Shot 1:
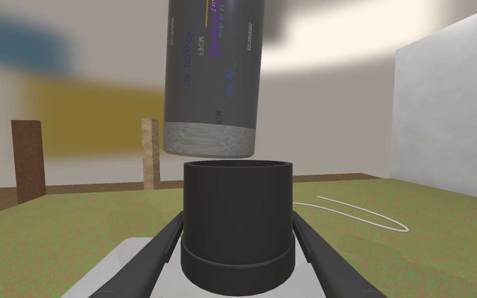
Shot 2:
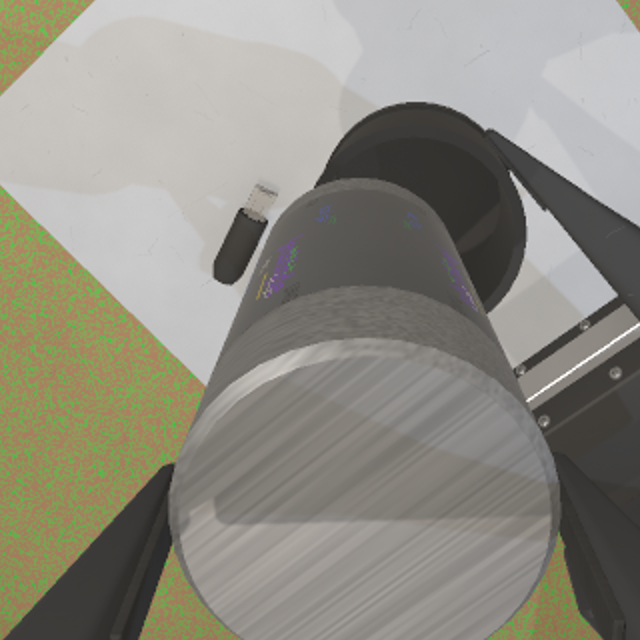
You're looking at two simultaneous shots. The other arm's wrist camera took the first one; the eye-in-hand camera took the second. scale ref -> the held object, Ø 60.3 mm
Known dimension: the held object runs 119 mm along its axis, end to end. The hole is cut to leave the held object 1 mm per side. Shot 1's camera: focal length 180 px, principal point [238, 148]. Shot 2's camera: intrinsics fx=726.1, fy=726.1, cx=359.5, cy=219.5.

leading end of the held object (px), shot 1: [209, 153]
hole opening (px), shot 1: [238, 162]
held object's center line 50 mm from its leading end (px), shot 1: [214, 78]
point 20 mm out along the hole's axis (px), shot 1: [238, 132]
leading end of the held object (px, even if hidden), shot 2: [359, 271]
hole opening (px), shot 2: [413, 236]
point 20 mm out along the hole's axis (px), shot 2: [412, 255]
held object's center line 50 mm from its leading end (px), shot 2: [360, 338]
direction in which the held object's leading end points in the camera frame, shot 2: [-0.01, -0.26, 0.97]
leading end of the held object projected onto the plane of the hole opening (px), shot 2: [360, 265]
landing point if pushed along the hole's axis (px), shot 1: [209, 162]
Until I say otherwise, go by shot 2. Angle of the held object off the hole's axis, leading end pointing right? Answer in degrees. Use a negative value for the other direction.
-5
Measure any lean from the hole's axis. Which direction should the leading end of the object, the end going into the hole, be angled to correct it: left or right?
right
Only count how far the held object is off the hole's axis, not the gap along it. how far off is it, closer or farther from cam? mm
farther, 12 mm
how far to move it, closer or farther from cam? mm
closer, 12 mm
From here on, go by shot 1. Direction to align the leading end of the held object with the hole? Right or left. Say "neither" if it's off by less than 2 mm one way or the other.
right
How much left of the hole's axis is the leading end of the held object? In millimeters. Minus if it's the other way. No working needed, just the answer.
+19
